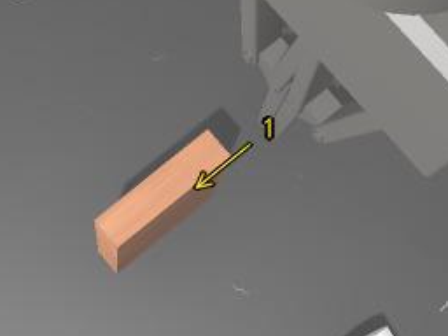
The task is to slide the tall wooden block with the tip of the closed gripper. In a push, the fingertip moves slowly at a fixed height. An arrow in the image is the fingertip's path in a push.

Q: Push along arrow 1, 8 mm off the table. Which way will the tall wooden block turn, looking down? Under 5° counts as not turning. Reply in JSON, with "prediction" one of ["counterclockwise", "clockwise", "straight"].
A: {"prediction": "straight"}
